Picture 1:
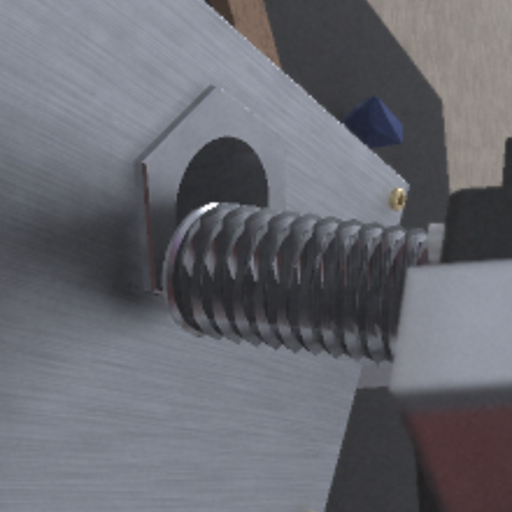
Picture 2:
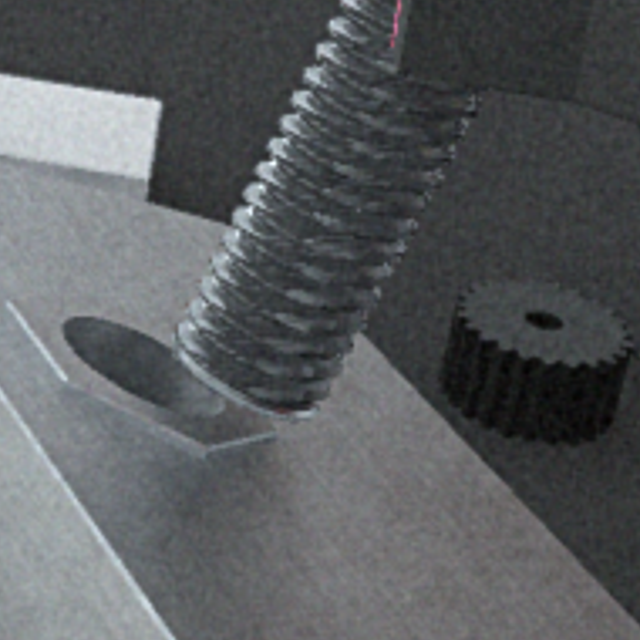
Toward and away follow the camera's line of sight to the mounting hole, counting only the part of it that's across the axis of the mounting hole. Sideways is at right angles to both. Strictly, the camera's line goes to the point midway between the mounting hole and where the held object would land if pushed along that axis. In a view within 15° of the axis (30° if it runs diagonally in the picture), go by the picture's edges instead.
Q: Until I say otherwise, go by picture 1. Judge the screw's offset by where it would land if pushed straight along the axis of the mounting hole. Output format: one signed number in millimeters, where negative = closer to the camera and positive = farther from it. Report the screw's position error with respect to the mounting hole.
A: -6.3
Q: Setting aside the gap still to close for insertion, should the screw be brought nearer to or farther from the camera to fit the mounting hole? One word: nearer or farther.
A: farther
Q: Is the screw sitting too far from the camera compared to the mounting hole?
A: No
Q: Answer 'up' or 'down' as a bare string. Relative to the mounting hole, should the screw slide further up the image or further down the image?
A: up
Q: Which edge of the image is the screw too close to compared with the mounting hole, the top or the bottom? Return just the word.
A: bottom
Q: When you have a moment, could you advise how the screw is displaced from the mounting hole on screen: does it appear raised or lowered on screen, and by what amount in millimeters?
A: Lowered, 9.5 mm
